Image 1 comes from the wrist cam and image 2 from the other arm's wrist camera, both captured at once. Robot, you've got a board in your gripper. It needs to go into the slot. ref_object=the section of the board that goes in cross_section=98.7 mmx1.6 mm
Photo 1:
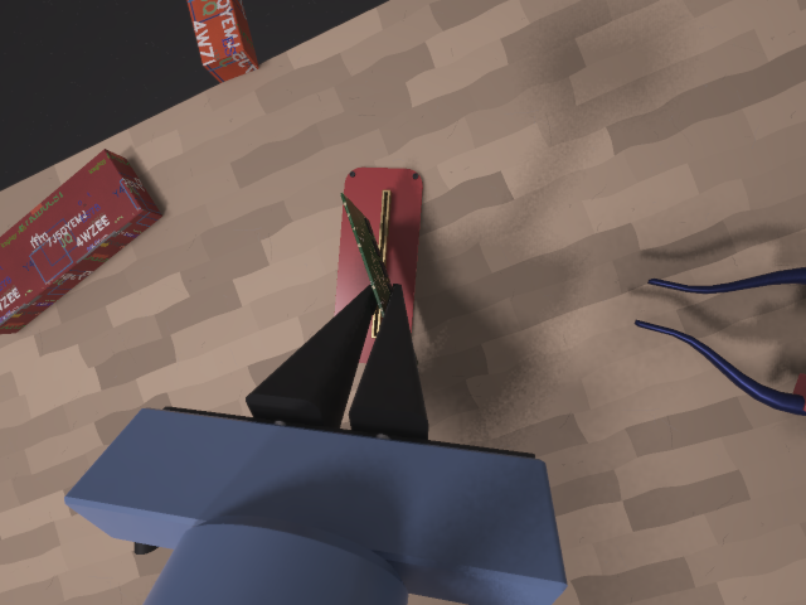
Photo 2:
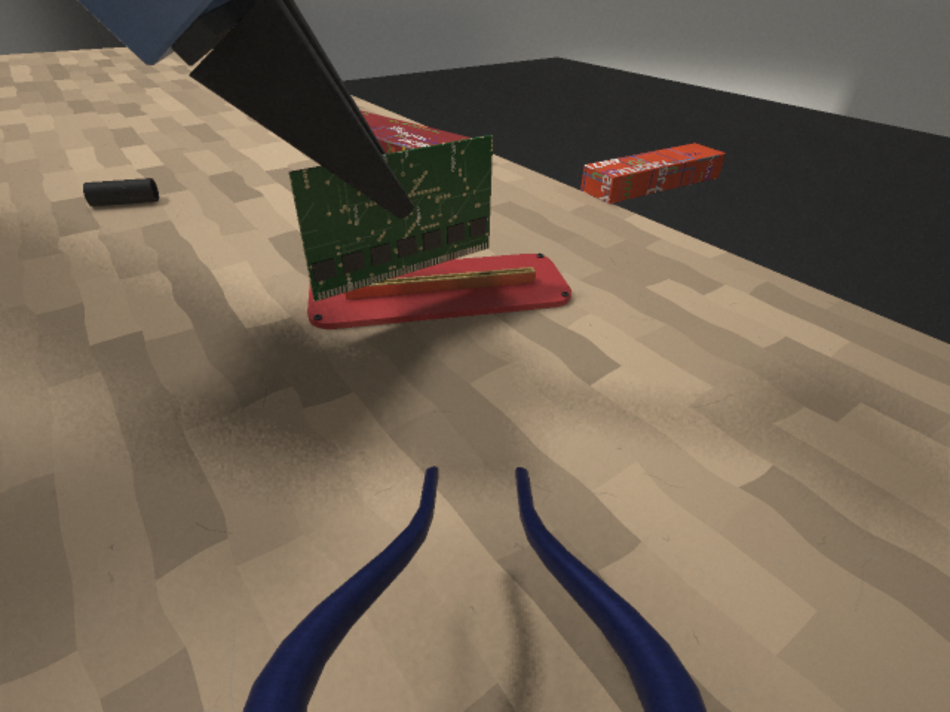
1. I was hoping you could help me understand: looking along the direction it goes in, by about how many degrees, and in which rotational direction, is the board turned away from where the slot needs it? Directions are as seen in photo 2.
24° counterclockwise

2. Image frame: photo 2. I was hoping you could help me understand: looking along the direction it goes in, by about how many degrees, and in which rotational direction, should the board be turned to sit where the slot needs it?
24° clockwise

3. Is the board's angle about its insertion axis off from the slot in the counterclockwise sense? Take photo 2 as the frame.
Yes.

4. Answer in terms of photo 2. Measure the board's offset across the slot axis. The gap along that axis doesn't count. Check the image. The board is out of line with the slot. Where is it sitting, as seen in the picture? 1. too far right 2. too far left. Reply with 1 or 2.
2

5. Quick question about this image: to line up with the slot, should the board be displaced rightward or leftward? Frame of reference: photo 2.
It should be displaced rightward.

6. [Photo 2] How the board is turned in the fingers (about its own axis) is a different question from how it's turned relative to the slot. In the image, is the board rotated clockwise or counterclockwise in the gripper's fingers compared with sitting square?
counterclockwise

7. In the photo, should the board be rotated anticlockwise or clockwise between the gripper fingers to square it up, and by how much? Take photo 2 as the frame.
It should be rotated 24° clockwise between the fingers.

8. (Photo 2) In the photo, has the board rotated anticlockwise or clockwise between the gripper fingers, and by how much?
It has rotated 24° anticlockwise between the fingers.

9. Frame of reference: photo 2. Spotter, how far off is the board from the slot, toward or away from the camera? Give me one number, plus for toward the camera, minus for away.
+14 mm

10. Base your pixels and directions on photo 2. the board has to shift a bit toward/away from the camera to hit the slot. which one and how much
away, 14 mm

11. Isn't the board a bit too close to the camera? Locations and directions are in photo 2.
Yes
